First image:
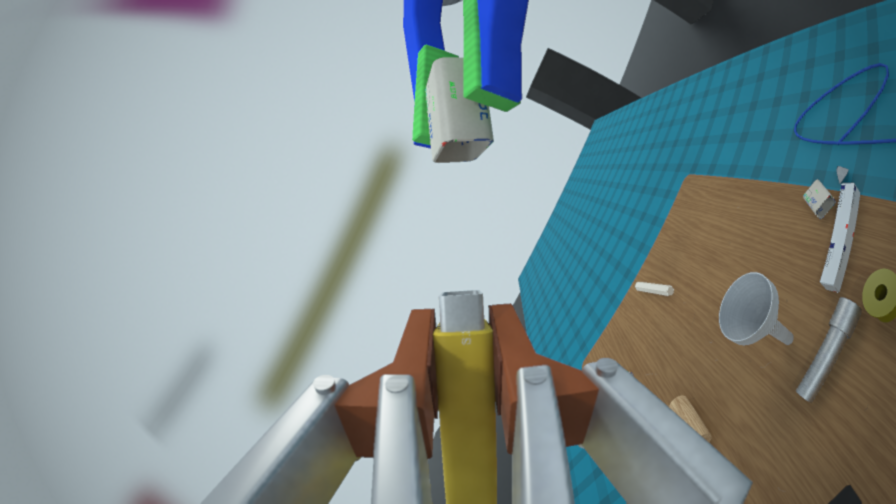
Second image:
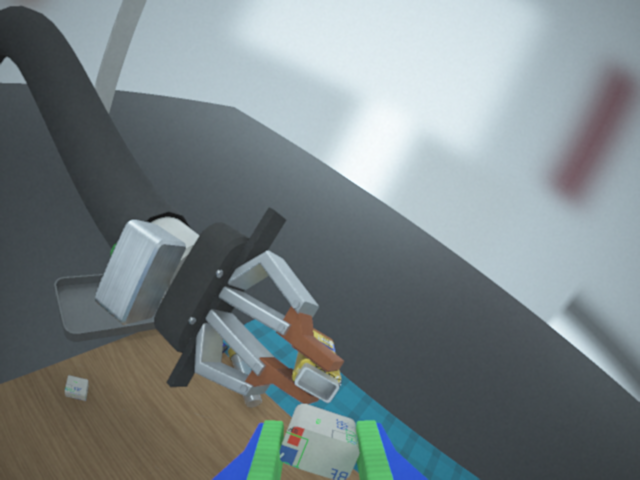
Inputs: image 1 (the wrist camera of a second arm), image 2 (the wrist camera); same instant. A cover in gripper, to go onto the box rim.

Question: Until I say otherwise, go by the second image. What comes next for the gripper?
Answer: Swing the cover's tail end 3 degrees right and 5 degrees farther from the camera, pivoting on its leading end. Twist it 12 degrees clockwise, as seen from its tail end. Shift the cover 1.9 mm left and 4.4 mm closer to the camera. Then push it straight on.
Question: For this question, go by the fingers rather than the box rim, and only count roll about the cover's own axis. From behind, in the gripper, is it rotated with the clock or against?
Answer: with
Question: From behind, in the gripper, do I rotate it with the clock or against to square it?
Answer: against
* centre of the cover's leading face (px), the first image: (461, 152)
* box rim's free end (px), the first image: (460, 292)
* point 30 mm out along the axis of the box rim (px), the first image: (454, 185)
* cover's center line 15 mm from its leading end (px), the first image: (455, 107)
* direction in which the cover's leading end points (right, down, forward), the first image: [0.10, 0.99, 0.02]
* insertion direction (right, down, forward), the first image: [0.06, 1.00, -0.07]
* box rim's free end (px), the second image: (317, 385)
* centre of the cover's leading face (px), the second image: (322, 427)
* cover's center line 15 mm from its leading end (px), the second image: (320, 442)
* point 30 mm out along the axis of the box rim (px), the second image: (317, 407)
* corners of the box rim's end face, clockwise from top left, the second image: (305, 366), (340, 386), (328, 403), (293, 383)
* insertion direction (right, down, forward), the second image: [-0.01, 0.09, 1.00]
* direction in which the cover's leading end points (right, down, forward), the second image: [0.05, 0.16, 0.99]
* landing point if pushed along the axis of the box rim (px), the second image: (320, 393)
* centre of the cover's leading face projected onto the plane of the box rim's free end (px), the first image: (470, 291)
